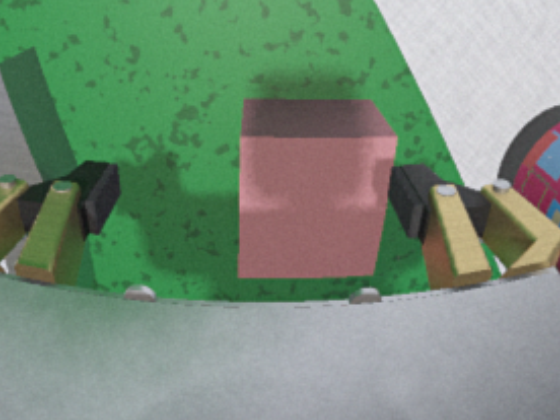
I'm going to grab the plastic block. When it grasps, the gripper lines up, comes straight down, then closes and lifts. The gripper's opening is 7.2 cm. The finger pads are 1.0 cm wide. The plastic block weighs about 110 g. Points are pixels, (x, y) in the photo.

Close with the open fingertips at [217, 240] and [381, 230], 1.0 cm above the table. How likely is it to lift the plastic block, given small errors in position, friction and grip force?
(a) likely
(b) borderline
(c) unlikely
b
